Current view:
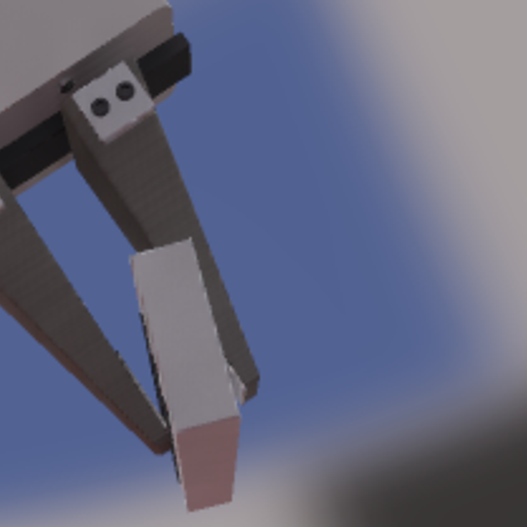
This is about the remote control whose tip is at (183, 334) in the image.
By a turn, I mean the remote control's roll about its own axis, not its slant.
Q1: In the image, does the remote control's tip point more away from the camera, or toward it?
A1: Toward
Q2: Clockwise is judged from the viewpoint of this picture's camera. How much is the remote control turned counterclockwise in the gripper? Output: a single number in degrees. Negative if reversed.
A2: -18
